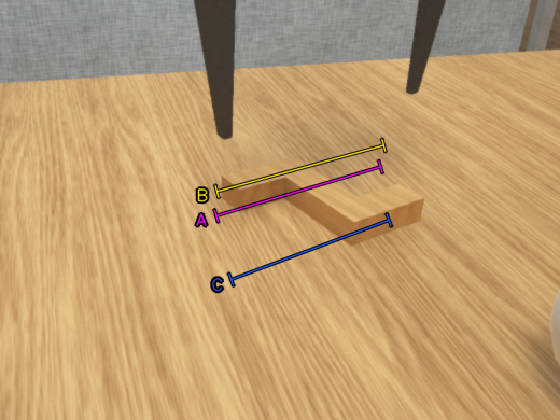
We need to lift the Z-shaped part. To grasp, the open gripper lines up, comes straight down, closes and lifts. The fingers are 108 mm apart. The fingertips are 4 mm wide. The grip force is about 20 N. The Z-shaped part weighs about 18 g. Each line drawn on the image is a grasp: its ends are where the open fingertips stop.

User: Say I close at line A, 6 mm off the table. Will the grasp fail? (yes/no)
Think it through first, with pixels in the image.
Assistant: Open fingertips: [216, 215] and [380, 166]
Way in: clear.
The fingers overlap it by 7 mm from their tips.
Width at the pads: 17 mm
Once gripped, the pads press on it head-on.
Weight: about 18 g
Center of mass: [319, 198], 12 mm horizontally from the middle of where it's gripped
The pads can hold that.
Answer: no
